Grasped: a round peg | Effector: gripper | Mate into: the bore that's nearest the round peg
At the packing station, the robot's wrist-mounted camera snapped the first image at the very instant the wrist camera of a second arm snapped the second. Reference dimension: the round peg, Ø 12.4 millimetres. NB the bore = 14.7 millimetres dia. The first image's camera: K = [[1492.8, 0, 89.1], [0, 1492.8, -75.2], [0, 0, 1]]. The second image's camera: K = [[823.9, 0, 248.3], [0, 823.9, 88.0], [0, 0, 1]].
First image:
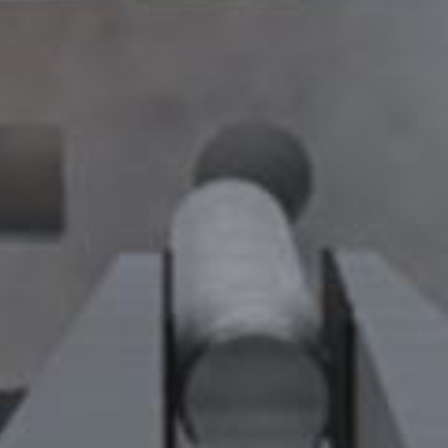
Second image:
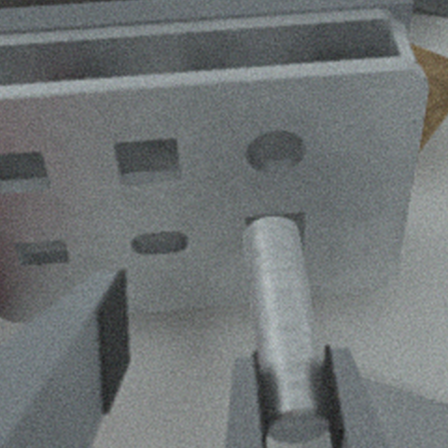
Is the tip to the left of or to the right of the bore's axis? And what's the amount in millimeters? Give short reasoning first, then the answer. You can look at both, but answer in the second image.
Tip at x=270, y=232, bore at x=275, y=152
Gap along the axis ≈ 24.5 mm
Pushed straight in, it lands at x=259, y=153
Its miss has a component of 16.4 px to the left
Scale that way ≈ 4.13 px/mm
Offset = 16.4 / 4.13 = 4.0 mm
Final answer: 4.0 mm left

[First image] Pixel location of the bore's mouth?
x=253, y=179

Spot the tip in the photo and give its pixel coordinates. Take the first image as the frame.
x=230, y=235

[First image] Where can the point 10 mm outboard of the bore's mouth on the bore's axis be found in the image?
x=259, y=201

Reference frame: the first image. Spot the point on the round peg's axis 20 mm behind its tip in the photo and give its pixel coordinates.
x=239, y=296

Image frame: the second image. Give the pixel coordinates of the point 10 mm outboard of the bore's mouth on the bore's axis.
x=280, y=182

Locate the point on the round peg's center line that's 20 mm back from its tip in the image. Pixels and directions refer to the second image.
x=281, y=310

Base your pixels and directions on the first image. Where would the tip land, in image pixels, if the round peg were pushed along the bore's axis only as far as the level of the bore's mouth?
x=221, y=179
